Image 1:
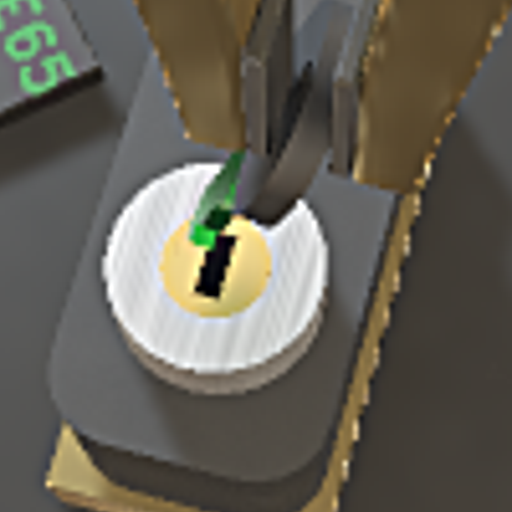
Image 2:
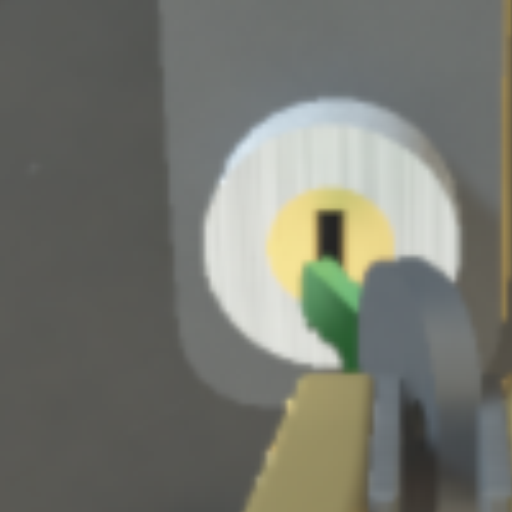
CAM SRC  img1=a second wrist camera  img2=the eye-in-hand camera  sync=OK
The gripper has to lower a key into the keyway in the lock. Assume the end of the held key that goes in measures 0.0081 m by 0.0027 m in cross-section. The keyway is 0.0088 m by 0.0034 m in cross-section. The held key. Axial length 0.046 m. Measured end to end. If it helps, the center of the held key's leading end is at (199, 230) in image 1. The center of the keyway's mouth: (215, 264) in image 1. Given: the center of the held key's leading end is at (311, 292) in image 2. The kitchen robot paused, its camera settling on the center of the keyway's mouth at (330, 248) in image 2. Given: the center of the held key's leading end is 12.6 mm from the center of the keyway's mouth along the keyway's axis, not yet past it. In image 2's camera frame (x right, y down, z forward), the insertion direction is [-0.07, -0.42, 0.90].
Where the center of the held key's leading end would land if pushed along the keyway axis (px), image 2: (319, 251)
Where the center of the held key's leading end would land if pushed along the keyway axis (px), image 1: (205, 264)
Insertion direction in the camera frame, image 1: [-0.01, 0.20, 0.98]

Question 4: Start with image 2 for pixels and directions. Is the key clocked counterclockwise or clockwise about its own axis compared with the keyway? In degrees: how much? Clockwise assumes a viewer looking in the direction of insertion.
0.0°
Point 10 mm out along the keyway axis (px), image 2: (325, 280)
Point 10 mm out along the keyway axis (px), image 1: (211, 238)
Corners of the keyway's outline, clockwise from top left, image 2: (314, 210), (345, 210), (347, 286), (316, 286)

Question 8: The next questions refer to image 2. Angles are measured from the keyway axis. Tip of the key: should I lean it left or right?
Right.

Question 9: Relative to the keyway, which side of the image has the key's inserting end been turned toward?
Left
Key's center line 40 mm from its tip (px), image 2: (435, 413)

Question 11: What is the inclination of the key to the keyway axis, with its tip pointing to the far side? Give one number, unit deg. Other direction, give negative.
9.4

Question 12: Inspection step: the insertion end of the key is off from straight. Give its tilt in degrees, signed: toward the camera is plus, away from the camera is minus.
-9.4°
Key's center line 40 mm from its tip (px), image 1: (313, 94)
